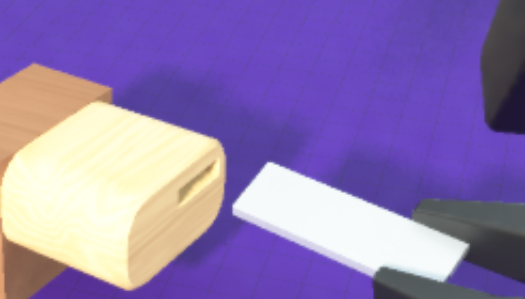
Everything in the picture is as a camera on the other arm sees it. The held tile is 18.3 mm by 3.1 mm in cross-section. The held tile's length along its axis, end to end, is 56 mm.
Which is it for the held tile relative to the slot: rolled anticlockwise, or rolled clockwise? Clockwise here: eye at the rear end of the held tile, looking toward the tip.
Anticlockwise
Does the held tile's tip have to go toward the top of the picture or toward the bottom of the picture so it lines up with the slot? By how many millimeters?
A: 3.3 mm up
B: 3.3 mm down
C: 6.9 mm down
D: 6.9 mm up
B
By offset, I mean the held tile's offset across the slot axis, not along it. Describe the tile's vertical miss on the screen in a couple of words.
Too far up
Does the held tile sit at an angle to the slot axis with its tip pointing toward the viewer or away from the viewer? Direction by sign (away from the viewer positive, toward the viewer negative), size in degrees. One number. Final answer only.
-1
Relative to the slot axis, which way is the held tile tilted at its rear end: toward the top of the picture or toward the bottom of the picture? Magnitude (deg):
4° down
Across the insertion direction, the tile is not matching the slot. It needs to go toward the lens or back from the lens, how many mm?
Back from the lens, 2.4 mm.
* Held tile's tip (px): [250, 187]
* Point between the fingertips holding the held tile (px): [396, 252]
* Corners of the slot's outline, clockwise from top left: [179, 191], [218, 159], [218, 174], [179, 206]
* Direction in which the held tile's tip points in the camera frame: [-0.79, -0.35, 0.51]
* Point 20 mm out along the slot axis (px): [264, 205]
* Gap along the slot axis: 15.6 mm
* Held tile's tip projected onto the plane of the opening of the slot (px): [199, 169]
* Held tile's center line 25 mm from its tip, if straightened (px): [337, 217]
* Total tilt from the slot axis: 4°
